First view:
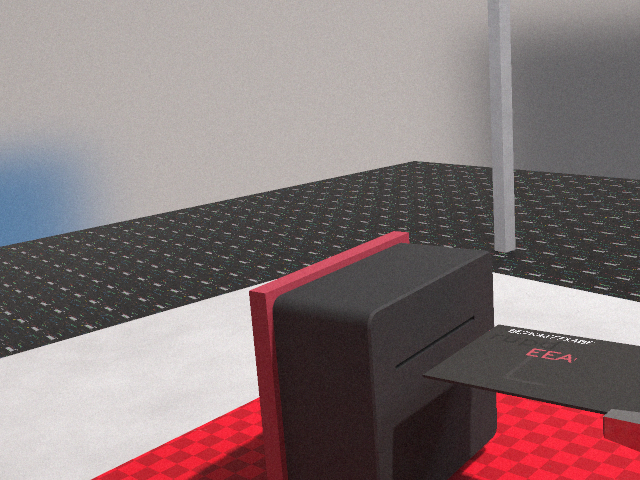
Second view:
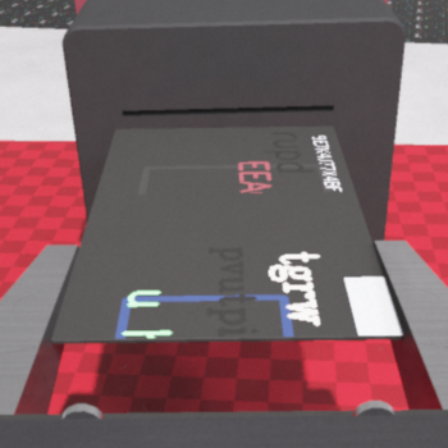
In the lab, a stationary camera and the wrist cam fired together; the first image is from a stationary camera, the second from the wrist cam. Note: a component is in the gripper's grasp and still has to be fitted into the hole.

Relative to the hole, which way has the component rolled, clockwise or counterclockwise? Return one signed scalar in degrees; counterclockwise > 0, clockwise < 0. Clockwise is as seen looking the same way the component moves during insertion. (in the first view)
-1
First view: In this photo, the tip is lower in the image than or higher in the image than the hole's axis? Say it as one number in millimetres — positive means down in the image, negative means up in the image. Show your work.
Tip at (462, 348), hole at (437, 341)
Gap along the axis ≈ 10.1 mm
Pushed straight in, it lands at (436, 344)
Its miss has a component of 3.2 px down in the image
Scale that way ≈ 2.9 px/mm
Offset = 3.2 / 2.9 = 1.1 mm
Answer: 1.1
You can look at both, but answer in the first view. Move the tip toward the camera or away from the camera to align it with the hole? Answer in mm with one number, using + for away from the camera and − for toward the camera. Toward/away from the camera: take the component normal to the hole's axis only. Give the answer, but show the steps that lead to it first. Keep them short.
The first view: tip at (462, 348), hole at (437, 341)
The second view: tip at (224, 129), hole at (227, 111)
Let g be the gap along the axis, d the offset away from the first view's camera, and s the offset downward in the first view
s ≈ 1.1 mm
In the first view it looks 8.7 mm out along the axis: 0.88 g + 0.47 d = 8.7
In the second view it looks -0.9 mm across the axis (right is positive): 0.92 d - 0.4 s = -0.9
Solving: g = 10.2 mm, d = -0.5 mm
Answer: 0.5
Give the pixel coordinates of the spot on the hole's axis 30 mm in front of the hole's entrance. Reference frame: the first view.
(519, 355)
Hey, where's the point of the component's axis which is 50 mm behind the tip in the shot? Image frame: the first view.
(611, 374)
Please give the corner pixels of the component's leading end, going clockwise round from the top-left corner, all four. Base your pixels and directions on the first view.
(424, 373), (496, 325), (496, 327), (424, 375)
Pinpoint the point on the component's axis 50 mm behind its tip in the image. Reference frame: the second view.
(225, 226)
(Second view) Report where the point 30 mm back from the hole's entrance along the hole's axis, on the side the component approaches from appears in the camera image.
(229, 158)
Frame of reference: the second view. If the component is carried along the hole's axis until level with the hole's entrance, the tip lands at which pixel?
(224, 114)
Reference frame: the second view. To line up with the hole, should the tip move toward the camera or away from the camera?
Toward
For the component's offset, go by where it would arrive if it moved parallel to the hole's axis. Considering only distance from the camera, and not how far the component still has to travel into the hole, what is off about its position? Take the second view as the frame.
It is too far from the camera
